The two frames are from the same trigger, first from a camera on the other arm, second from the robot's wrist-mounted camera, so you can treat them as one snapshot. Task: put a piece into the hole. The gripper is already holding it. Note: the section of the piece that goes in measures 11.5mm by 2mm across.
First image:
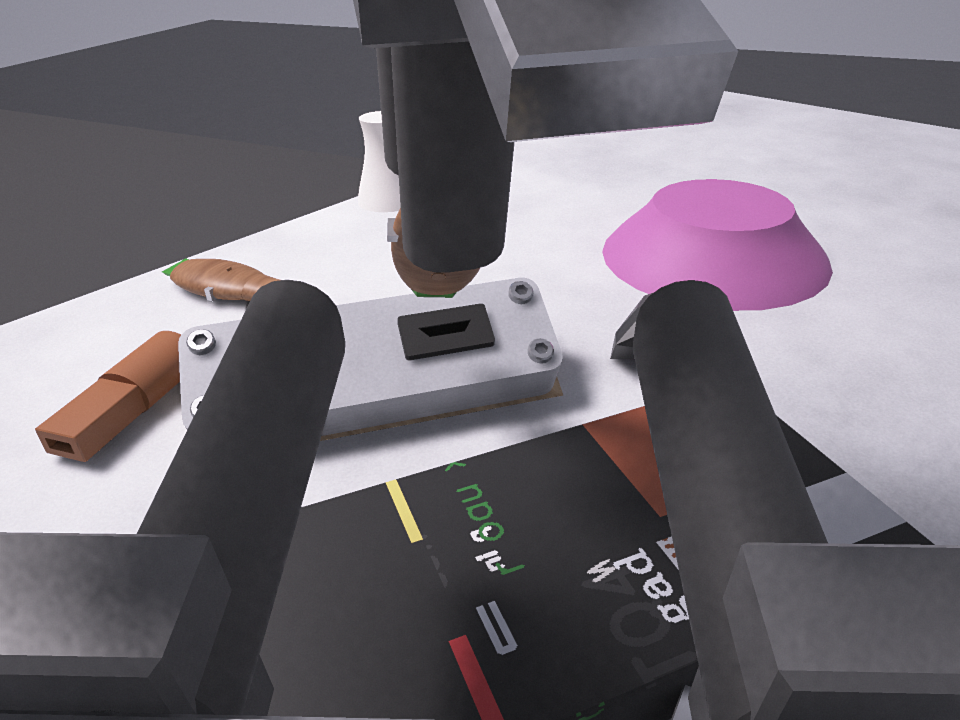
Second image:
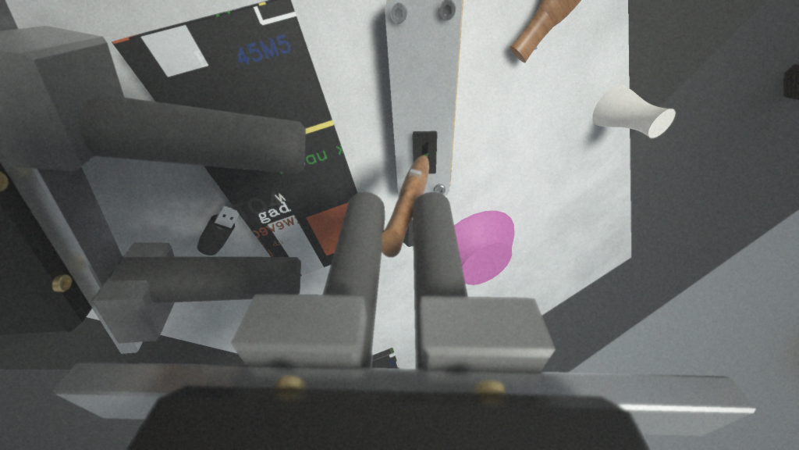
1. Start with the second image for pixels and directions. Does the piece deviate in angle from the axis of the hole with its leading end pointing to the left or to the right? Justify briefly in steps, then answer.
Leading end at [423, 163]
50 mm back along its center line: [395, 232]
If it were straight, that would be at [416, 234]
The difference has a component of 21.3 px to the left
At about 2.92 px/mm, that's 21.3 / 2.92 = 7.3 mm
Its back end leans asin(7.3 / 50) = 8° that way, so its leading end points to the right
Answer: right

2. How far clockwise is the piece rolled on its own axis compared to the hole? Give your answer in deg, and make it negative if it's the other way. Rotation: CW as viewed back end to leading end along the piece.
12

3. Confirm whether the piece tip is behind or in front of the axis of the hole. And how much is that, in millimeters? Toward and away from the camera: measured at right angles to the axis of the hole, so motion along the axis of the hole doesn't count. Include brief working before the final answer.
The second image: leading end at [423, 163], hole at [424, 154]
The first image: leading end at [434, 293], hole at [446, 328]
Let g be the gap along the axis, d the offset away from the second image's camera, and s the offset to the right in the second image
s ≈ 0.0 mm
In the second image it looks 3.9 mm out along the axis: 0.45 g + 0.89 d = 3.9
In the first image it looks -3.3 mm across the axis (right is positive): 0.98 d - 0.19 s = -3.3
Solving: g = 15.3 mm, d = -3.4 mm
Answer: 3.4 mm in front
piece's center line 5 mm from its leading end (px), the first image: [435, 283]
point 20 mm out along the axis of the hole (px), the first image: [449, 280]
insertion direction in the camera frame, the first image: [-0.09, 0.51, 0.85]
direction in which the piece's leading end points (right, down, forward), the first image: [-0.11, 0.38, 0.92]
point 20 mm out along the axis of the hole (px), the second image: [422, 174]
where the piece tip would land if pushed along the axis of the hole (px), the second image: [425, 148]
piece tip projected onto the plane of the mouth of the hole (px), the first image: [433, 329]
